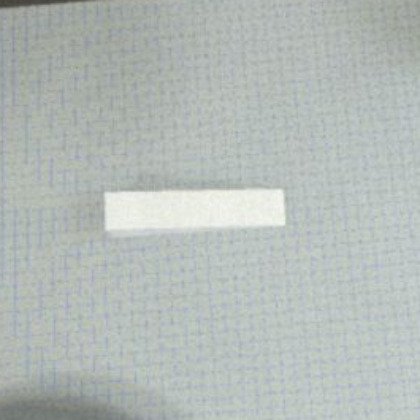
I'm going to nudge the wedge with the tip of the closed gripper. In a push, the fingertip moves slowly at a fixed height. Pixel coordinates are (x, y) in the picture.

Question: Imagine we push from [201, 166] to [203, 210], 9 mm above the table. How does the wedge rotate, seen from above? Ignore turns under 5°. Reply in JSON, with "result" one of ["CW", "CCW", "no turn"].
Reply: {"result": "CW"}
